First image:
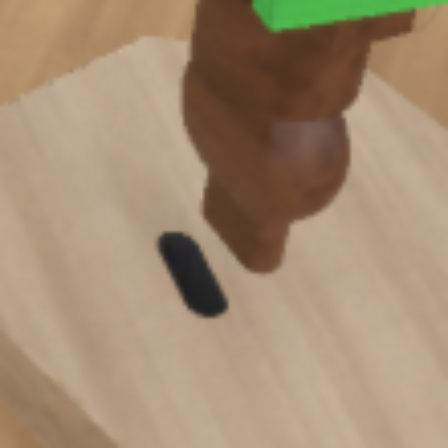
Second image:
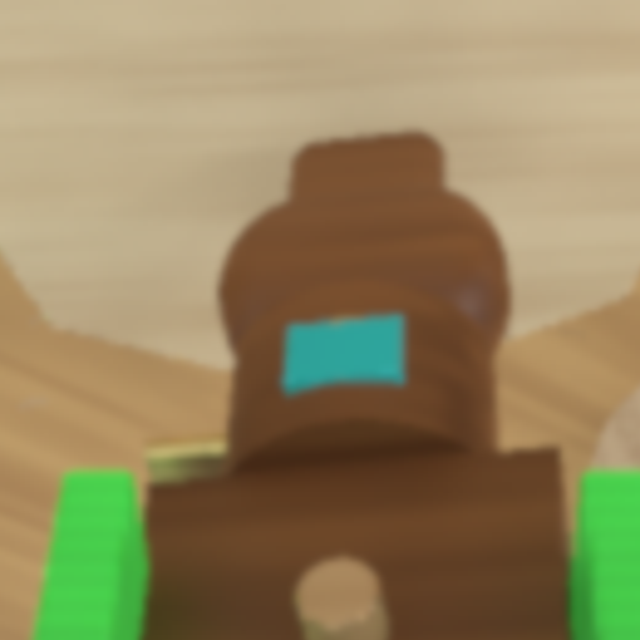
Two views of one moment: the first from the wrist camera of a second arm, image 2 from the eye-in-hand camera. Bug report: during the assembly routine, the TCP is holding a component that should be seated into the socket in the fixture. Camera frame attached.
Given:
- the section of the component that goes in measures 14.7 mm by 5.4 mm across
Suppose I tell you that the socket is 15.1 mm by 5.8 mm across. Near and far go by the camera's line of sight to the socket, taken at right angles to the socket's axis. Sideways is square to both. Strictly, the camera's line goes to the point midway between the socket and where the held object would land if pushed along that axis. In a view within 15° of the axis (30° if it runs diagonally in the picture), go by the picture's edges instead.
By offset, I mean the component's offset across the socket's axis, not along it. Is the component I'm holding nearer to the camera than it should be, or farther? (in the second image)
It's nearer than it should be.
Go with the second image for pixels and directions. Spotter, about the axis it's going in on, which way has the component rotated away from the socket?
Counterclockwise
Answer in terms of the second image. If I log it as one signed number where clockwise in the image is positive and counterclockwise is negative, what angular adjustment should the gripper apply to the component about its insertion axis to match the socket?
7°
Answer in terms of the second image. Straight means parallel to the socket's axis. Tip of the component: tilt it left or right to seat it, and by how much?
Left by 4°
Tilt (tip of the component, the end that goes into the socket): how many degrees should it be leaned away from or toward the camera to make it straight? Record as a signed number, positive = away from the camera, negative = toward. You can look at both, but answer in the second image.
3°
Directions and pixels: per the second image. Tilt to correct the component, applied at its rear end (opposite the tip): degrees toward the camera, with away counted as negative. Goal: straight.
3°
